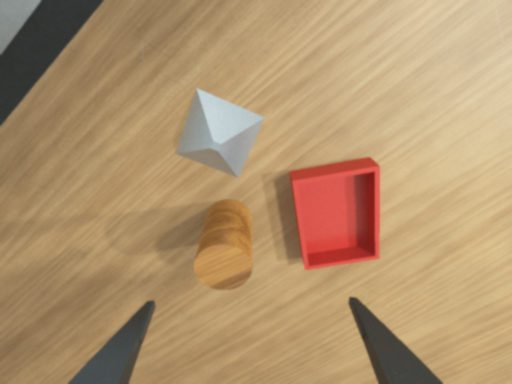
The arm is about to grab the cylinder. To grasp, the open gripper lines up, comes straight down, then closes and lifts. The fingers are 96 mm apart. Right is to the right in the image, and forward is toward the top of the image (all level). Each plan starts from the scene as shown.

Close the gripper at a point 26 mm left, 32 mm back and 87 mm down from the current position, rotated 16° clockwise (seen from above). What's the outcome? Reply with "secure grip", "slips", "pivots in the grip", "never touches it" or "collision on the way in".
secure grip

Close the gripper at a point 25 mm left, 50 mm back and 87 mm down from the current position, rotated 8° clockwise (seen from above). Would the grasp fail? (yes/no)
yes

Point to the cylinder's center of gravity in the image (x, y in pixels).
[226, 240]
